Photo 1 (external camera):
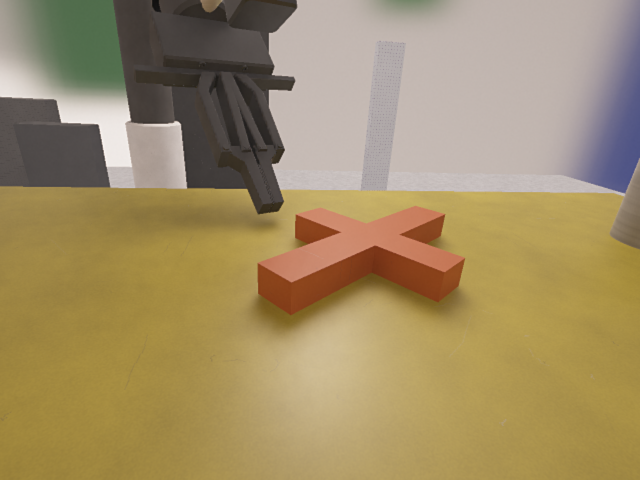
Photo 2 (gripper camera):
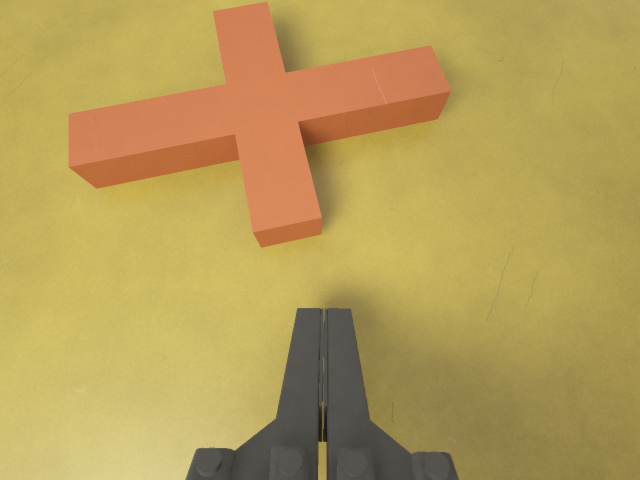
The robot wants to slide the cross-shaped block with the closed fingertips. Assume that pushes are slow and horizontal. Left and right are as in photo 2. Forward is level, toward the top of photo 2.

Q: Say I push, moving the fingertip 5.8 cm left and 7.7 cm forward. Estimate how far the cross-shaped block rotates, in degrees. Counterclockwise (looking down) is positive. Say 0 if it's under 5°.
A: -43

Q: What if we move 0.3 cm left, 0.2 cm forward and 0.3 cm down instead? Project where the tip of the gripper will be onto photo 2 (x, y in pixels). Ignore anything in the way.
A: (313, 319)

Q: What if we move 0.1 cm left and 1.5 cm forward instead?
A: (322, 279)
